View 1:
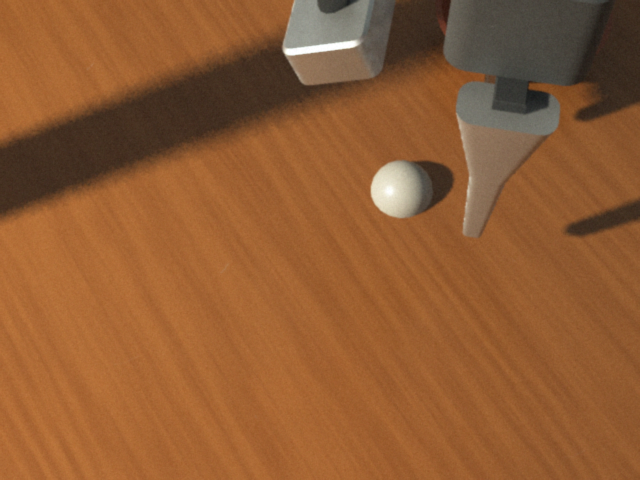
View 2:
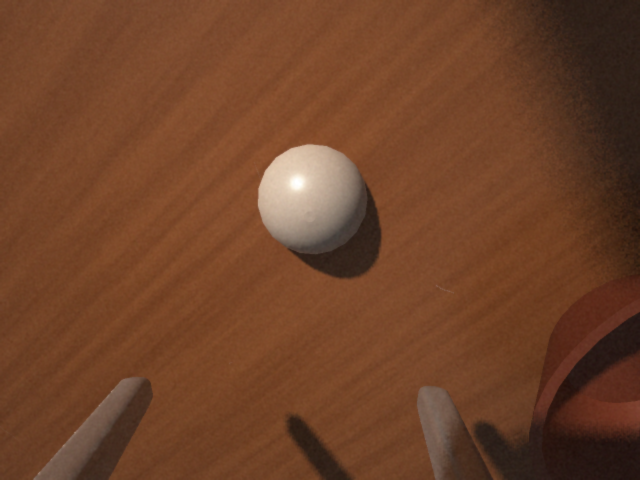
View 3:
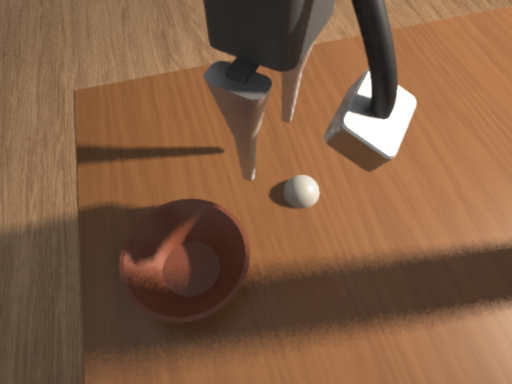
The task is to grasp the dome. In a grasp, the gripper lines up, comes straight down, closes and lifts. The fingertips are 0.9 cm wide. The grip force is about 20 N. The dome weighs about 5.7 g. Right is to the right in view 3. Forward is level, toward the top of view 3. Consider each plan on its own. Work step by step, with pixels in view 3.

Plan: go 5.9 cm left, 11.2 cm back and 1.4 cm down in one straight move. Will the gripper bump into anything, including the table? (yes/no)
Path of the gripper's tip: [268, 147] to [191, 279]
Height above the table: 4.0 cm to 2.6 cm
After 10.1 cm, a finger hits the bowl at [227, 210].
Answer: yes

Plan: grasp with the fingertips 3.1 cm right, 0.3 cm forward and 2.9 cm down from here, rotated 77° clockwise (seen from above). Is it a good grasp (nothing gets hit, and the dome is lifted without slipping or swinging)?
Open fingertips: [266, 156] and [334, 170]
Their height above the table: 1.1 cm
Way in: clear.
Between the pads: nothing. They close 0.7 cm to the side of it.
Answer: No.

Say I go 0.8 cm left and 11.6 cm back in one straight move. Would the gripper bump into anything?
Path of the gripper's tip: [268, 147] to [260, 277]
Height above the table: 4.0 cm to 4.0 cm
Nothing is in the way.
Answer: No.

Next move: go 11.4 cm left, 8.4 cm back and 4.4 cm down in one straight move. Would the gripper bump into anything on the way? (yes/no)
Path of the gripper's tip: [268, 147] to [136, 258]
Height above the table: 4.0 cm to -0.4 cm
After 3.1 cm, a finger hits the bowl at [219, 205].
Answer: yes
